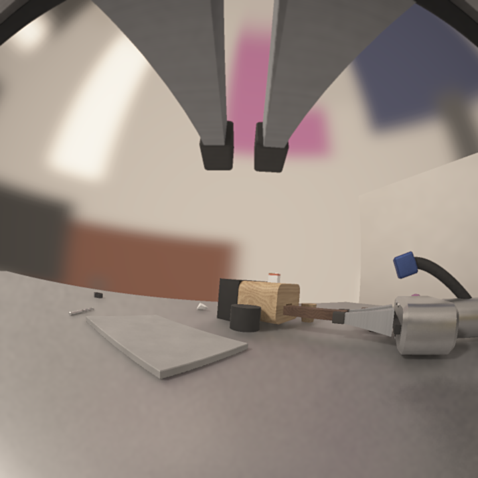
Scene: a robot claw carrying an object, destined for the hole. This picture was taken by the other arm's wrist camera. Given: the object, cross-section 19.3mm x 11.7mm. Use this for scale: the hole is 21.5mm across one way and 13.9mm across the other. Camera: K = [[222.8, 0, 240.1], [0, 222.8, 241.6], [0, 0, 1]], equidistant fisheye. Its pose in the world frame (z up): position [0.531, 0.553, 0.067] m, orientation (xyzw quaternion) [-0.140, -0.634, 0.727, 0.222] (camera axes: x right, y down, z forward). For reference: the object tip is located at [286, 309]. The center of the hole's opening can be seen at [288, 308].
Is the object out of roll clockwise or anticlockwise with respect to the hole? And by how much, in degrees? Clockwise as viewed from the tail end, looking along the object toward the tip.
Unclear from this view: probably between 4.0° clockwise and 29.0° anticlockwise. A closer look or another angle would help.

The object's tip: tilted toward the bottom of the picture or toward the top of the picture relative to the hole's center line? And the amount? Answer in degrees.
0.0°

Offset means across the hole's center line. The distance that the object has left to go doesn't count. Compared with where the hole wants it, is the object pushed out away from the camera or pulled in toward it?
Pulled in

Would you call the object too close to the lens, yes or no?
Yes

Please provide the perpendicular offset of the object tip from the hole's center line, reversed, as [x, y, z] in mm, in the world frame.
[-23.8, -10.4, -1.2]

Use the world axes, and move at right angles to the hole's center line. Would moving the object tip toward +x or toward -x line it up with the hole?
-x

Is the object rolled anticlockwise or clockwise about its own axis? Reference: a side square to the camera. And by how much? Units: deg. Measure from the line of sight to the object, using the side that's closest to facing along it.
Unclear from this view: somewhere between 4.0° anticlockwise and 36.0° anticlockwise. A closer look or another angle would help.

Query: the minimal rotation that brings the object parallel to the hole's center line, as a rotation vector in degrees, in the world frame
[0, 0, 0]

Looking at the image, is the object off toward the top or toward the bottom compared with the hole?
It's off toward the bottom of the image.

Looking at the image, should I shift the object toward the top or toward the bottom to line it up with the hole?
Shift it toward the top of the image.

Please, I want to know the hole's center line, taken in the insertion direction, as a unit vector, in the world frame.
[0.40, -0.92, 0.00]
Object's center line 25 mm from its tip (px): [303, 311]
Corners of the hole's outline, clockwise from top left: [286, 304], [292, 303], [291, 312], [285, 313]
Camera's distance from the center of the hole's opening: 32.7 cm
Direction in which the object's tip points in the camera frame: [-0.80, 0.03, 0.59]
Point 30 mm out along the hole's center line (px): [308, 310]
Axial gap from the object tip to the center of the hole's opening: 7.7 mm
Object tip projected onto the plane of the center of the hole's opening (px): [281, 309]
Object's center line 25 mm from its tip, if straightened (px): [303, 311]
